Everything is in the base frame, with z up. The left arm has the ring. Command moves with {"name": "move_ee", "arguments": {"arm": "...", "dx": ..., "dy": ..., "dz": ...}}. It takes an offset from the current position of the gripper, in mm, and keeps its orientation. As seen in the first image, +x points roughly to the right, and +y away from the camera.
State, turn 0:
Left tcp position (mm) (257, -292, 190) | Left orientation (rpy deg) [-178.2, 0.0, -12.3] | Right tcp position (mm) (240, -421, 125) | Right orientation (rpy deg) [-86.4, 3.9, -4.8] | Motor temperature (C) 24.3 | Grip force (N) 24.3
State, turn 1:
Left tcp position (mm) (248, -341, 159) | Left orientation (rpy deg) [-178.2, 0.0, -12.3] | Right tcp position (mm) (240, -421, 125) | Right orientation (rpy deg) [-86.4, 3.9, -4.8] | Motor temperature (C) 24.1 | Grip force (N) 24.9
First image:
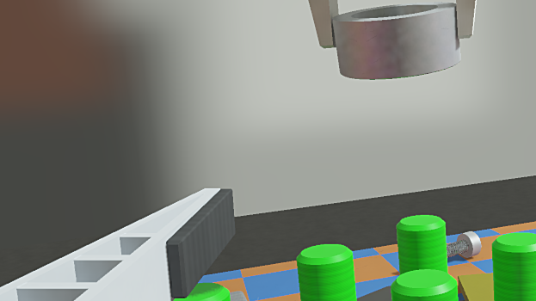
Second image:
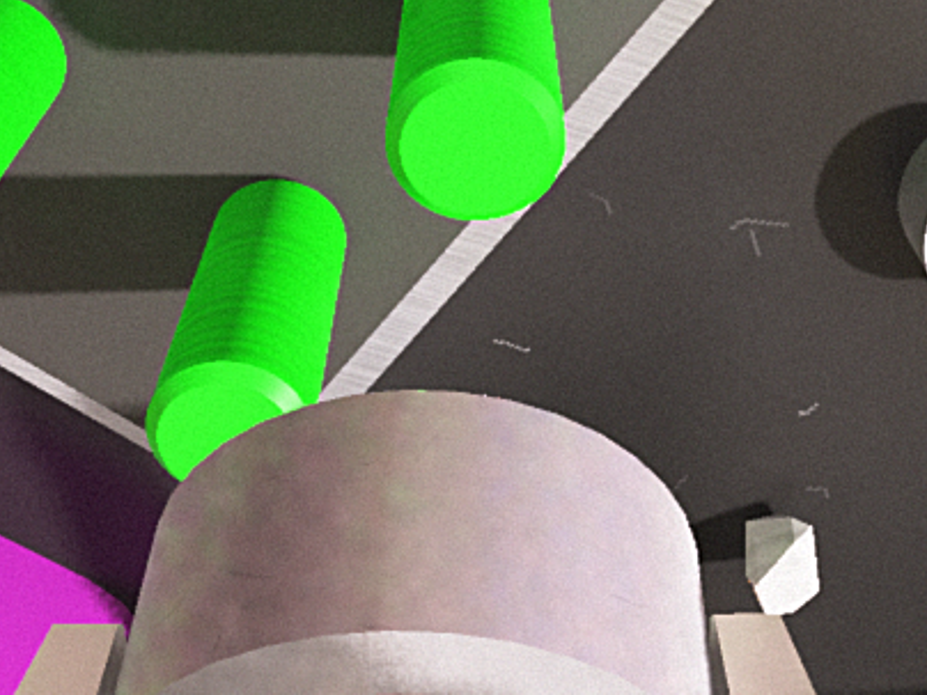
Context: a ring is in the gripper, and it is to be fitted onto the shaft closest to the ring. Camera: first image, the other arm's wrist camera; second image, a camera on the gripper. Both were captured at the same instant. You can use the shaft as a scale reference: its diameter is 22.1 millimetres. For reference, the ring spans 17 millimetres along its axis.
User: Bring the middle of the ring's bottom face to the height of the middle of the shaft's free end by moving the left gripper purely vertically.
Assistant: {"name": "move_ee", "arguments": {"arm": "left", "dx": 0, "dy": 0, "dz": -70}}

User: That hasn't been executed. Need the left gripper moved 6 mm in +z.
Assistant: {"name": "move_ee", "arguments": {"arm": "left", "dx": 0, "dy": 0, "dz": 6}}
